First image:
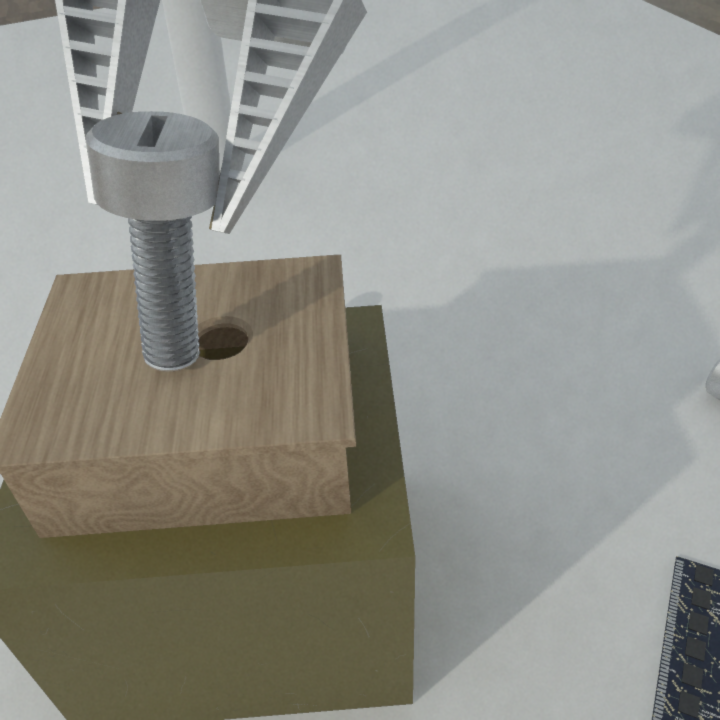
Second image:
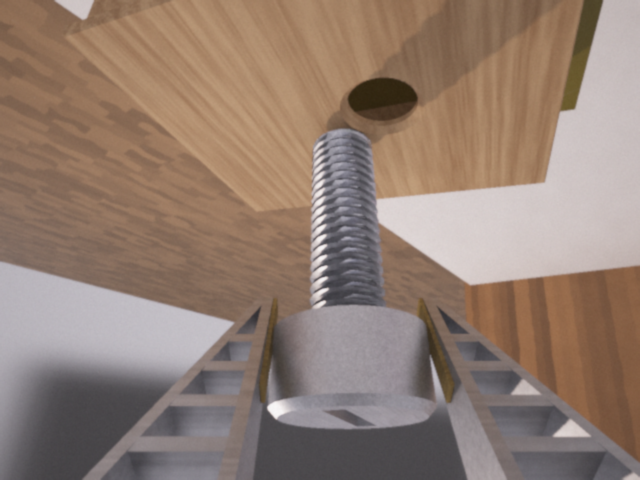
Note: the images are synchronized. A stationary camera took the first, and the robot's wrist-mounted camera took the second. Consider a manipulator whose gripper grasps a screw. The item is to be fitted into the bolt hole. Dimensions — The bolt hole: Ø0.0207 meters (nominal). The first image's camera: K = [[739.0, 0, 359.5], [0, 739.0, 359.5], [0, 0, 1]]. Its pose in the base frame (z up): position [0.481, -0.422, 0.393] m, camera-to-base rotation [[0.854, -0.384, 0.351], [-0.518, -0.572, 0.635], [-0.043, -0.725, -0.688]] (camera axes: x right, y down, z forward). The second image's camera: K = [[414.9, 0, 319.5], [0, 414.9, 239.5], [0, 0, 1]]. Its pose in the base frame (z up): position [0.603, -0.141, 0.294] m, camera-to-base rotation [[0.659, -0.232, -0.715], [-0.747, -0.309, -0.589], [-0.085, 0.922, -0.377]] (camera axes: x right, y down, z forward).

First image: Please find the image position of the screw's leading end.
(171, 356)
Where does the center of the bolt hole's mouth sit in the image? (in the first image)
(220, 337)
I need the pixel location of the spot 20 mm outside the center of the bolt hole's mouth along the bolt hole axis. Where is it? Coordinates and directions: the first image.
(210, 295)
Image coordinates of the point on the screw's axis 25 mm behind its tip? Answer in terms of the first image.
(166, 296)
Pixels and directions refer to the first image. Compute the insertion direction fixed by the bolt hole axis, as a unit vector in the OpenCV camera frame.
[0.04, 0.72, 0.69]
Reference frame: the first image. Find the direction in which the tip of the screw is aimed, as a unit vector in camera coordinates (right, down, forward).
[-0.08, 0.80, 0.59]
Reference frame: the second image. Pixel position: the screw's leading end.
(342, 148)
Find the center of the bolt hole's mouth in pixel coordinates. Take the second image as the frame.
(381, 108)
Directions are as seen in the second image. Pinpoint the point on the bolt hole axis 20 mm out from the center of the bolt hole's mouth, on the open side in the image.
(379, 167)
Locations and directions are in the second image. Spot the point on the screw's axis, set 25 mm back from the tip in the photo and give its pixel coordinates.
(344, 211)
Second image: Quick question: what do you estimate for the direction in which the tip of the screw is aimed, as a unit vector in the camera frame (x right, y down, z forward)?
[0.00, -0.86, 0.52]
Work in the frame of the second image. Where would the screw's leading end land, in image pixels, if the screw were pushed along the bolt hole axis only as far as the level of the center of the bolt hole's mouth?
(342, 140)
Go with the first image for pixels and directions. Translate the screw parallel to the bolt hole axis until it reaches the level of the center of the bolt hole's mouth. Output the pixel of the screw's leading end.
(173, 362)
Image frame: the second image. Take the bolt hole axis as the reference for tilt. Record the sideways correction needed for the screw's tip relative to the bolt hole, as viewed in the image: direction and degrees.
Right, 5°
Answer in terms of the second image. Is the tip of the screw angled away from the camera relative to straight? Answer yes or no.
yes
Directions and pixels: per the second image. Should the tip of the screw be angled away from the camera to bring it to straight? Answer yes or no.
no
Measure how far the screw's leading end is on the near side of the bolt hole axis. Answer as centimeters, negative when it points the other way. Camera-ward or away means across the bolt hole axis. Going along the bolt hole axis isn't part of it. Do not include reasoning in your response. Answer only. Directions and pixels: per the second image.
-1.6
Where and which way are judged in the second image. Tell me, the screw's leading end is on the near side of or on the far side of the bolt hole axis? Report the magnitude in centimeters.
Far side, 1.6 cm
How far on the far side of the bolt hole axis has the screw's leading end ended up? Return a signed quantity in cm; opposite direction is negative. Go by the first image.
-0.7
